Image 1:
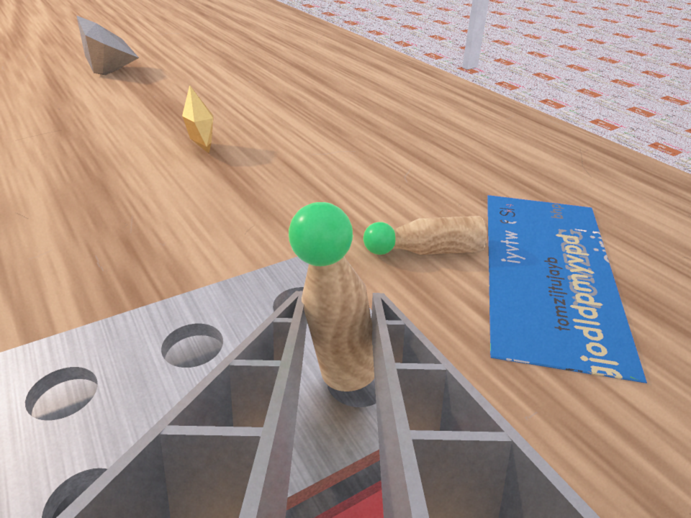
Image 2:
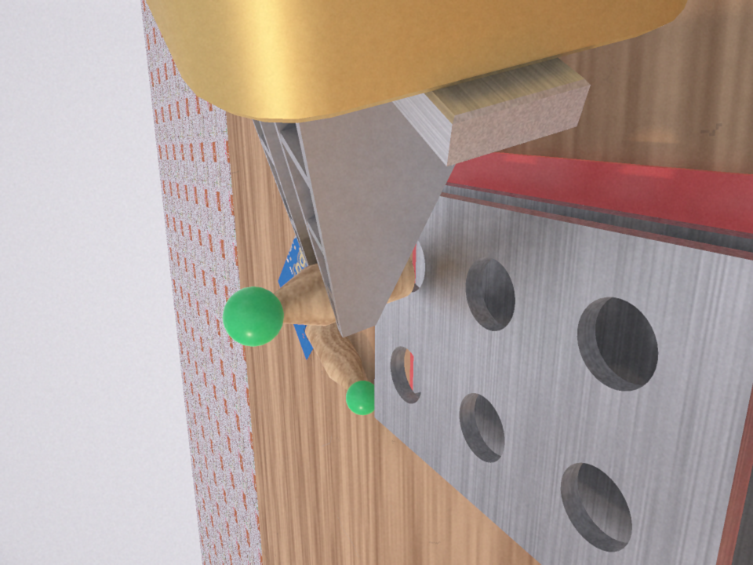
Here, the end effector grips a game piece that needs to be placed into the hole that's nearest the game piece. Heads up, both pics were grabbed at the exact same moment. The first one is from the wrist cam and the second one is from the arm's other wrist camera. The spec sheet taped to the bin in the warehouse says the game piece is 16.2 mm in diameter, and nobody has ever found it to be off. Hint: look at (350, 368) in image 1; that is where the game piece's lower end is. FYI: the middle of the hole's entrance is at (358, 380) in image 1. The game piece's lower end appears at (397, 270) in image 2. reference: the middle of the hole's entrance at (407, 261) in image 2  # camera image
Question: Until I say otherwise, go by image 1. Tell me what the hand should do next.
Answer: Tilt the game piece's back end 10.0 degrees right, pivoting on its leading end. Shift the game piece 2.4 mm right. Then push it straight in.

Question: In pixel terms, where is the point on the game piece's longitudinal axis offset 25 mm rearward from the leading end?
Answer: (335, 302)

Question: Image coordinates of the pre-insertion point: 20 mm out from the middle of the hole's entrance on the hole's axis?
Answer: (361, 330)

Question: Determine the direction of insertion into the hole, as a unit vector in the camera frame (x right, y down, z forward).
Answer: [-0.02, 0.79, 0.61]

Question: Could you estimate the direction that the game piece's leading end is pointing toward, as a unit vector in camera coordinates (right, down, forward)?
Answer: [0.15, 0.79, 0.60]

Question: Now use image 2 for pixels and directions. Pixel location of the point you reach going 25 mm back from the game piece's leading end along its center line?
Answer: (324, 293)

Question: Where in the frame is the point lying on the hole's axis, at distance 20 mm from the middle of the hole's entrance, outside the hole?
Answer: (346, 270)

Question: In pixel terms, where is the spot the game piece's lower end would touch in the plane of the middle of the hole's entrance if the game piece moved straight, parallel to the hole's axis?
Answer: (411, 267)

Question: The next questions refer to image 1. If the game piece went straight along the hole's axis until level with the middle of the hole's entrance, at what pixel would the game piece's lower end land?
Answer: (349, 380)
